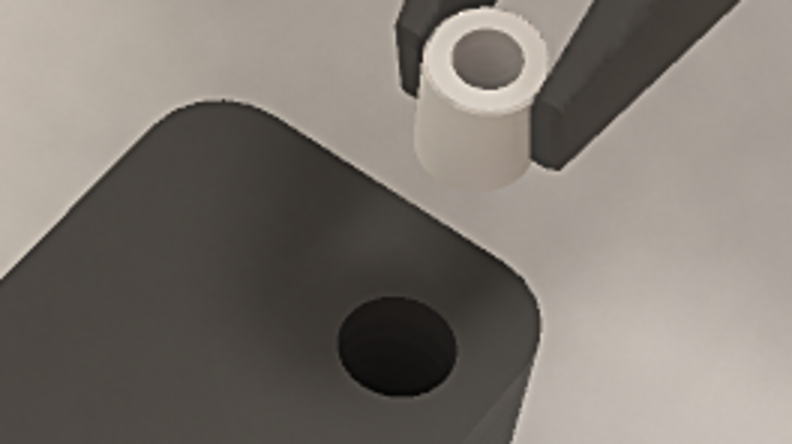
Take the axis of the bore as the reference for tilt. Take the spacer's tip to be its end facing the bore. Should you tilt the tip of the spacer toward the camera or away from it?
toward

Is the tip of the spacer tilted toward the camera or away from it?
away

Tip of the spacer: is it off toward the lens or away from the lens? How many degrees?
Away from the lens, 5.6°

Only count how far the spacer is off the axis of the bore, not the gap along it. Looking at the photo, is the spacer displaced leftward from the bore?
No

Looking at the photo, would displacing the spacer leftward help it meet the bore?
Yes

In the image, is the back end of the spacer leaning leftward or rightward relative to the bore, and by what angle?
Leftward, 2.0°

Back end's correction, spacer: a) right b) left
a

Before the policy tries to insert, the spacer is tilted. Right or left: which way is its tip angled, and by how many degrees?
Right, 2.0 degrees

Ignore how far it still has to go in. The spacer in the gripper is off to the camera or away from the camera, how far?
Away from the camera, 11.0 mm.

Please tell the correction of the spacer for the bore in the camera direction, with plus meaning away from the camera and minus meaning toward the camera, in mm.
-11.0 mm
